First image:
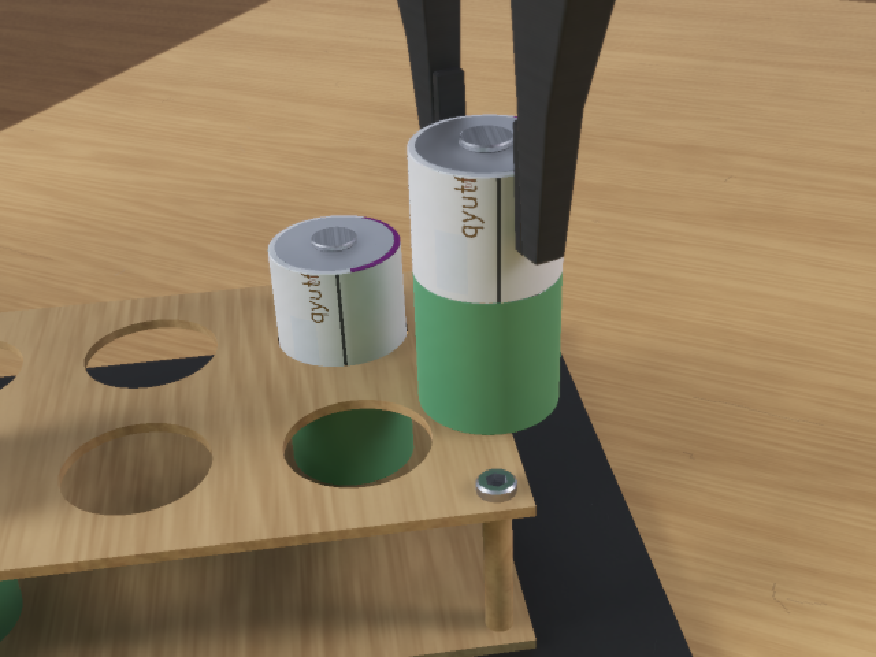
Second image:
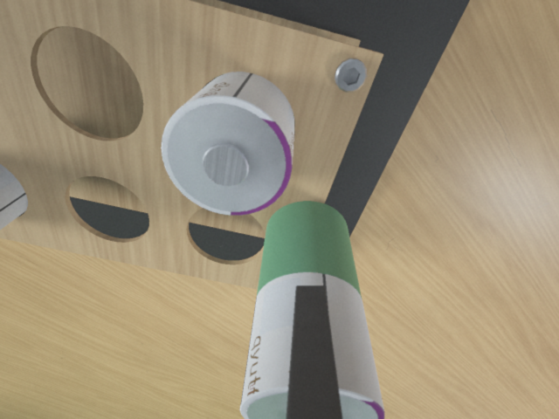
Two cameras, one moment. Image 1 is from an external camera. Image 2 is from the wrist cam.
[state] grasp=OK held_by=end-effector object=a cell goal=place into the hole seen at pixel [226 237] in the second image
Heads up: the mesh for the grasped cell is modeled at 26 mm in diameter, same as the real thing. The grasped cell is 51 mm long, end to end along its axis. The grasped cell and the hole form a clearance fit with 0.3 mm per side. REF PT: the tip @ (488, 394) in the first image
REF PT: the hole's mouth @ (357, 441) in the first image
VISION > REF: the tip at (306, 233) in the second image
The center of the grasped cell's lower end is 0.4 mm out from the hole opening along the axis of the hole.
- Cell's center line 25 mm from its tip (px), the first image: (487, 276)
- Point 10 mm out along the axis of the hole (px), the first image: (353, 394)
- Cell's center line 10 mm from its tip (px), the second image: (307, 255)
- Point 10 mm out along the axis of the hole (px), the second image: (219, 258)
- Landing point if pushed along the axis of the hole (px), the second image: (306, 232)
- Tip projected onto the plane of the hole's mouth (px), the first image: (488, 396)

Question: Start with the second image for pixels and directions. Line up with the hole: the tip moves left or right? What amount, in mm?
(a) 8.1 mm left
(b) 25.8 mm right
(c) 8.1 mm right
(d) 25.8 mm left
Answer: d

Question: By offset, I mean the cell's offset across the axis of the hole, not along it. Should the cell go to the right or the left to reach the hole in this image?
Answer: The left

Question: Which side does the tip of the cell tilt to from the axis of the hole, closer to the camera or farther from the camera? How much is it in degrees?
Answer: 1° closer

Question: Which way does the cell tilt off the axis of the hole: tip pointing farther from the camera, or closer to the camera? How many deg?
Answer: 1° closer

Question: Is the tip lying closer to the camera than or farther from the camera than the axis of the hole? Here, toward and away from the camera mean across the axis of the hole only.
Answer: Closer

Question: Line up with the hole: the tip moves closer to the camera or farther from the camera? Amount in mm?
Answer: 7.5 mm farther

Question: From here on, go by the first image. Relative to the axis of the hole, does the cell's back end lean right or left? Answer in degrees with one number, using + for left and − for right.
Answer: -1
